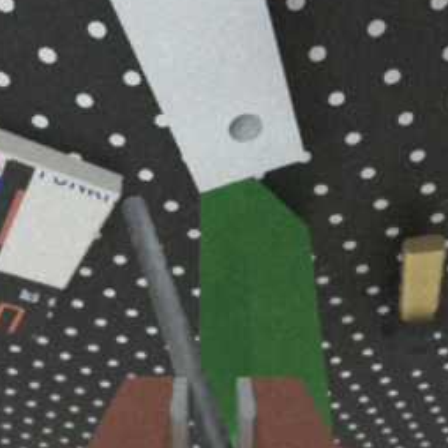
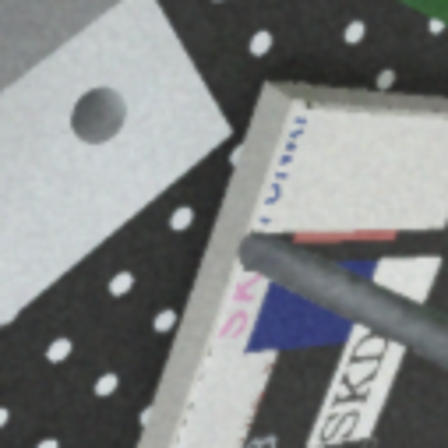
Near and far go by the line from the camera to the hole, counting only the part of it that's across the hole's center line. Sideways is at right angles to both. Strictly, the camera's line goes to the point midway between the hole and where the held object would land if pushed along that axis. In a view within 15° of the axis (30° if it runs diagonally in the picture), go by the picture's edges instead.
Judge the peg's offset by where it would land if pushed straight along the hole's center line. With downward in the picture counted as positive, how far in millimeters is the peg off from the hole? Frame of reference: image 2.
+2 mm
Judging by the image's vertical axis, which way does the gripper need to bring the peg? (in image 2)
Up
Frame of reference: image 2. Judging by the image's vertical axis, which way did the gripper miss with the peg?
Down
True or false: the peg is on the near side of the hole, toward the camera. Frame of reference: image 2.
False
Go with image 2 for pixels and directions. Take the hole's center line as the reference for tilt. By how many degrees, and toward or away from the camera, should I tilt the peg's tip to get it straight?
8 degrees, toward the camera.
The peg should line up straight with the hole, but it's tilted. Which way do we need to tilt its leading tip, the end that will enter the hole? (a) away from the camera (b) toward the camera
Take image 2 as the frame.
b
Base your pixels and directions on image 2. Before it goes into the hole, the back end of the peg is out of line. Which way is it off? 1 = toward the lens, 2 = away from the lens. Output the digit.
1
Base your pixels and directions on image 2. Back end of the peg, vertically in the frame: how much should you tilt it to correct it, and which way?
7°, down
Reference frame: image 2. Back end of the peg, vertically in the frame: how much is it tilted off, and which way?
7°, up
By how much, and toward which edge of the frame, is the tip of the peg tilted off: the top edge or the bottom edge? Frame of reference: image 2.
7° toward the bottom edge
